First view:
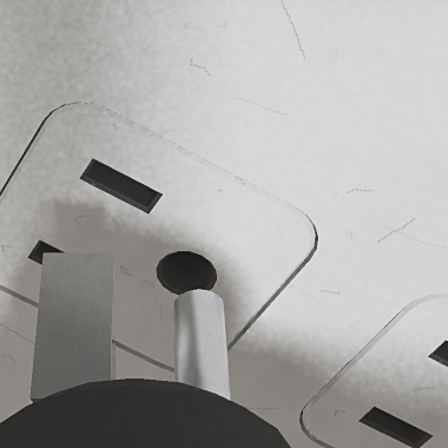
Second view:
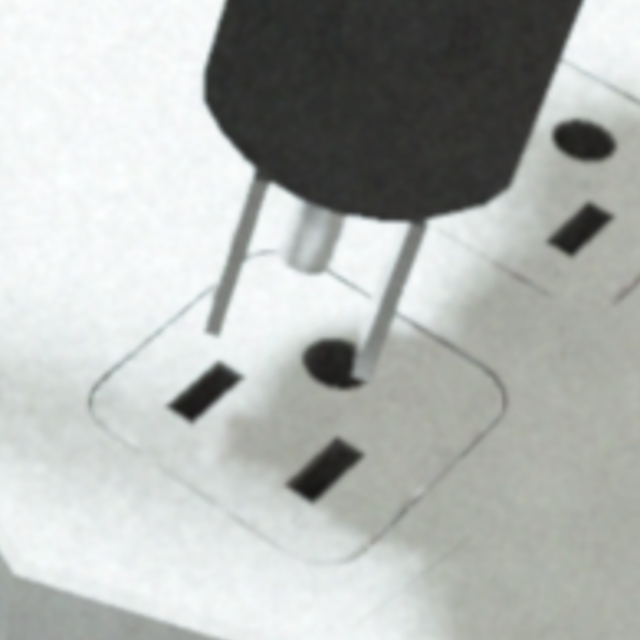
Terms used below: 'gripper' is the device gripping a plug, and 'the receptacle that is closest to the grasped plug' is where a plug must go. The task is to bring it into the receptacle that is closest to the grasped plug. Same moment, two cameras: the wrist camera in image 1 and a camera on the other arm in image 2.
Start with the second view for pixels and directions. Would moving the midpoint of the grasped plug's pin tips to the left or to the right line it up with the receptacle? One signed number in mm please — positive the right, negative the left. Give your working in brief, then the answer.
Tip at (295, 302), receptacle at (299, 398)
Gap along the axis ≈ 10.0 mm
Pushed straight in, it lands at (276, 381)
Its miss has a component of 26.5 px to the left
Scale that way ≈ 11.63 px/mm
Offset = 26.5 / 11.63 = 2.3 mm
So: 2.3
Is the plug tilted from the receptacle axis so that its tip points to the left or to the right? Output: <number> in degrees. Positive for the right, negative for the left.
-4
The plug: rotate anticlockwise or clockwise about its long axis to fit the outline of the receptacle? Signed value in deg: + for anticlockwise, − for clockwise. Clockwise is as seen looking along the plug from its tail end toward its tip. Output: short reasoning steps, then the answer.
Across its tip, its midline runs from (214, 279) to (377, 325)
Matched to the receptacle, that would run from (228, 259) to (364, 345)
So it's rolled about 28° anticlockwise
So: -28
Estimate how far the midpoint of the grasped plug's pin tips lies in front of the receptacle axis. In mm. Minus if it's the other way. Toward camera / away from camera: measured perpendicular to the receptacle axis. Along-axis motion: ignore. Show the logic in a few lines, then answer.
The second view: tip at (295, 302), receptacle at (299, 398)
The first view: tip at (135, 302), receptacle at (136, 249)
Let g be the gap along the axis, d the offset away from the second view's camera, and s the offset to the right in the second view
s ≈ -2.3 mm
In the second view it looks 7.9 mm out along the axis: 0.69 g + 0.72 d + 0.01 s = 7.9
In the first view it looks 1.0 mm across the axis (right is positive): 0.99 d + 0.13 s = 1.0
Solving: g = 10.1 mm, d = 1.3 mm
So: -1.3
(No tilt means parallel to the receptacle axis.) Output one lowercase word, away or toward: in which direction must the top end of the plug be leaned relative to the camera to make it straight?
toward
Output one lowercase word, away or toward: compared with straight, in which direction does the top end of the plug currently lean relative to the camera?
away
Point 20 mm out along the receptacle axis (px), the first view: (102, 398)
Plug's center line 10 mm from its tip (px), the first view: (135, 389)
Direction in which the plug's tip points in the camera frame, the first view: [0.00, -0.64, 0.77]
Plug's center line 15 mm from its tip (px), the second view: (345, 159)
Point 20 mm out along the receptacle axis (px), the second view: (341, 234)
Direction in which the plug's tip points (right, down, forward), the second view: [-0.17, 0.77, 0.62]
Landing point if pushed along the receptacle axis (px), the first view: (150, 234)
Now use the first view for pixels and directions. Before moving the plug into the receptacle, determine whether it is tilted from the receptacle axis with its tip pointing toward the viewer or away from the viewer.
Toward
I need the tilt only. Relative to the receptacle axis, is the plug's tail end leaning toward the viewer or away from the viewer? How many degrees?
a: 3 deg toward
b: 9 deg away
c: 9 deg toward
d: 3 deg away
d
